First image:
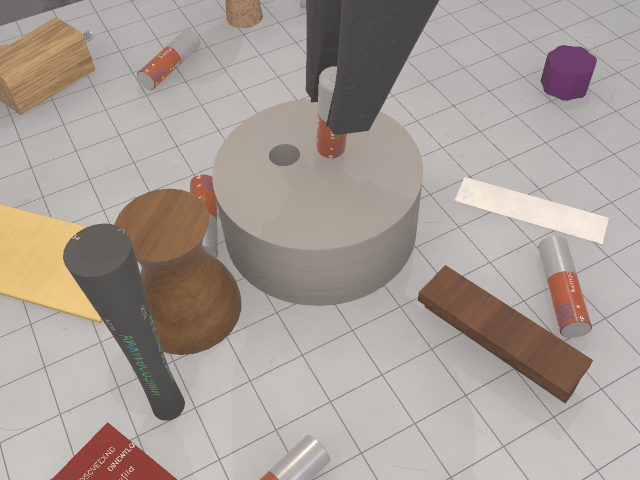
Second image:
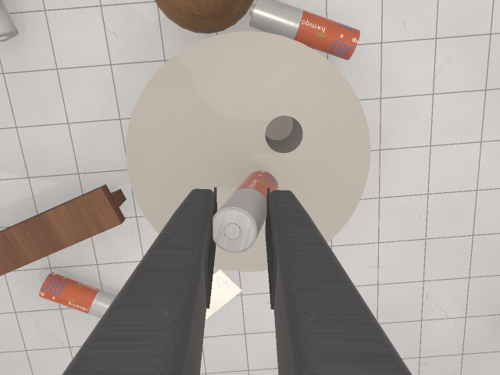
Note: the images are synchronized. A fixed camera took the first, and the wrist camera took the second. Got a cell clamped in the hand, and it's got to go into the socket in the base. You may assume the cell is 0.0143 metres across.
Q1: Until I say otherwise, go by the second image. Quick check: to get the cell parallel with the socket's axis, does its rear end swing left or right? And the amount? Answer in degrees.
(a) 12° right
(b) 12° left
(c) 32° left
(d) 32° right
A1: a
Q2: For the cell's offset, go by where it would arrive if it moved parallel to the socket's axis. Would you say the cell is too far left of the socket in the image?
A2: Yes
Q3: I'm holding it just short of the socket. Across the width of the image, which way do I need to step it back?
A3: To the right.
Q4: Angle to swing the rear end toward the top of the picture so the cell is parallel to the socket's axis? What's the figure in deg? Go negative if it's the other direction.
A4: -1
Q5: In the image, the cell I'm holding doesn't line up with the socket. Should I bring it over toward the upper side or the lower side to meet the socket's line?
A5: upper
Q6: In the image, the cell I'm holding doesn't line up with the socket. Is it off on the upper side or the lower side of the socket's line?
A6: lower
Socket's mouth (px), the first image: (284,154)
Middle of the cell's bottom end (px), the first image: (330,146)
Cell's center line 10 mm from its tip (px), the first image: (331,134)
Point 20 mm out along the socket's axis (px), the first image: (281,124)
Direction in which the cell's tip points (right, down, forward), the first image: [-0.03, 0.46, 0.89]
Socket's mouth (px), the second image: (284,134)
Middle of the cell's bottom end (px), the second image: (261,187)
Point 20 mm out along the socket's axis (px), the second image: (289,143)
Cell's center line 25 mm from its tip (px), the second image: (249,205)
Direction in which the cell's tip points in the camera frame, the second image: [0.19, -0.25, 0.95]
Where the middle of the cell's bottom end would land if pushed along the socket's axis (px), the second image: (260,184)
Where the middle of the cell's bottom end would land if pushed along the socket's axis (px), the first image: (331,153)
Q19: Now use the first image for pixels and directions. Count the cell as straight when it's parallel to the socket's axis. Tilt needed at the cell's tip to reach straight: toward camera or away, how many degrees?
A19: Toward, 12°
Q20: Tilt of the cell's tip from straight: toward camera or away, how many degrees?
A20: Away, 12°
